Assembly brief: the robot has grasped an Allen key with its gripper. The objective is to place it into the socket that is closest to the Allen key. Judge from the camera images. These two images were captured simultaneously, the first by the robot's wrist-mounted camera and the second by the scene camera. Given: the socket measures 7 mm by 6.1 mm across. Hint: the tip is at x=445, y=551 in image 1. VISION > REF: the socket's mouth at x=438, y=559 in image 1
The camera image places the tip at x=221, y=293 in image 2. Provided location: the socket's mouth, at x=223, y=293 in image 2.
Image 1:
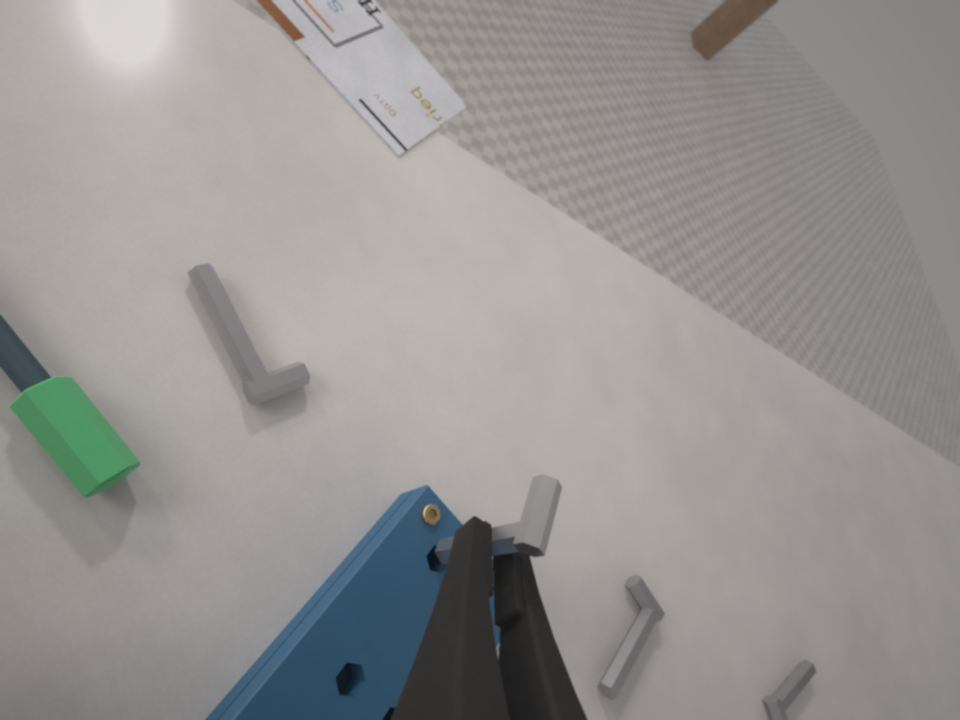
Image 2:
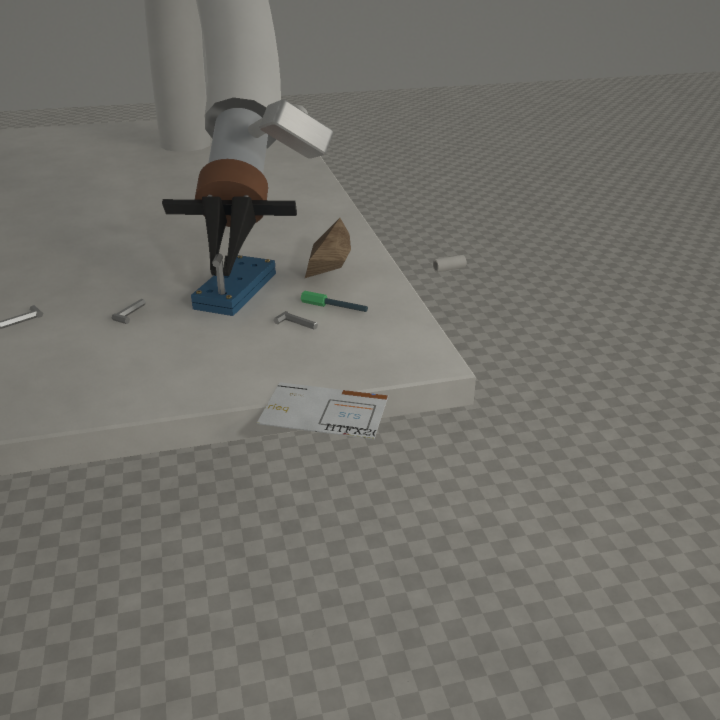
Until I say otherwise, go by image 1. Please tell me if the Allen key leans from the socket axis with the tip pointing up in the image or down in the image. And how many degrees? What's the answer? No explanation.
Down, 1°
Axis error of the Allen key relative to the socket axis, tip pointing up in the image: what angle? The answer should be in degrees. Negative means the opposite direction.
-1
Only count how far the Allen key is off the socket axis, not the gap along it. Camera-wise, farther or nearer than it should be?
Farther
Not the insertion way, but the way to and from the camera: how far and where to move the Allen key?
1.8 mm closer to the camera
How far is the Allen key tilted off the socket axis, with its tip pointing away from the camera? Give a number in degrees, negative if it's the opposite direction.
1
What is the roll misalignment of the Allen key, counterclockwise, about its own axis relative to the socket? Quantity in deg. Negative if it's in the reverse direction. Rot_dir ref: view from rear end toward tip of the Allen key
16
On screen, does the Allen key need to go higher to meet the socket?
No
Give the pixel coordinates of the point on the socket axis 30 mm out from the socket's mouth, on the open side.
x=512, y=549
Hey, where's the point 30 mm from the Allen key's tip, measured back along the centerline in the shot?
x=518, y=537
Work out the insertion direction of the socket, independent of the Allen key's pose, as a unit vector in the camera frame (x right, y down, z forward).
[-0.57, 0.34, 0.74]
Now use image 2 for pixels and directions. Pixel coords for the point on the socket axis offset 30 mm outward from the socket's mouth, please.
x=219, y=263
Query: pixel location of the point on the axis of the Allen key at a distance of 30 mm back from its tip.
x=219, y=263
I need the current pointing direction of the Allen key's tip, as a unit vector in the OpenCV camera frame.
[-0.02, 0.85, 0.53]
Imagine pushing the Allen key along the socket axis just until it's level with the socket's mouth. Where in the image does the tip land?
x=222, y=294
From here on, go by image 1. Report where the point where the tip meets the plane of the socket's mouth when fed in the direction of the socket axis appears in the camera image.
x=443, y=551
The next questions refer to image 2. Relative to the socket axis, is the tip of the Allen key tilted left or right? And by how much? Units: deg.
Left, 1°
